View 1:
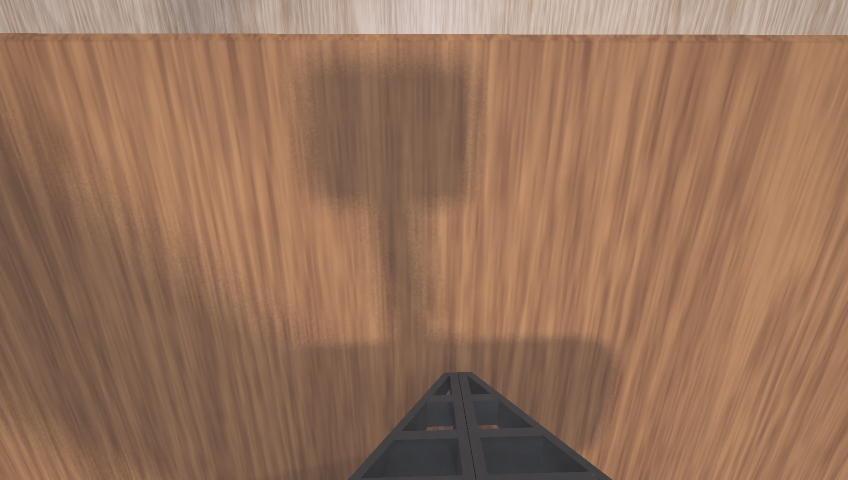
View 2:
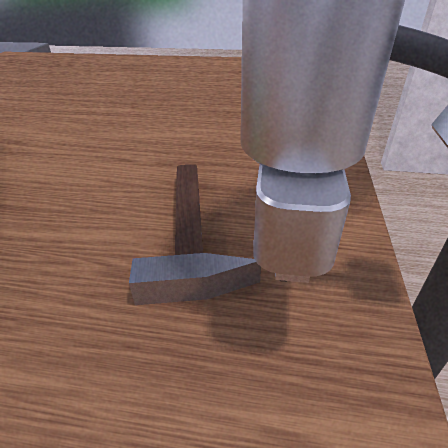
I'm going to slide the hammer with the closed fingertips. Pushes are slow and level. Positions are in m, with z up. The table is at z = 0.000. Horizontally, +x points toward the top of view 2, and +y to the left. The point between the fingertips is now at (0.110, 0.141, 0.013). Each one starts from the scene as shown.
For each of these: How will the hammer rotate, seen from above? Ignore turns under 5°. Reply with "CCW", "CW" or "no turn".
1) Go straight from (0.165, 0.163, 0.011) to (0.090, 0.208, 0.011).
CW
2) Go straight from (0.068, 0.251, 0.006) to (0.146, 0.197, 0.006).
CW
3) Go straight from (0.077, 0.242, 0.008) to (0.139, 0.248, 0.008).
CW
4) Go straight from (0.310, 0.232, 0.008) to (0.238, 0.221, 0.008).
no turn
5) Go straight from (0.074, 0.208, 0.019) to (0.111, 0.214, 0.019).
no turn
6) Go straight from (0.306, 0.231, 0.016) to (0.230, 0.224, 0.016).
no turn
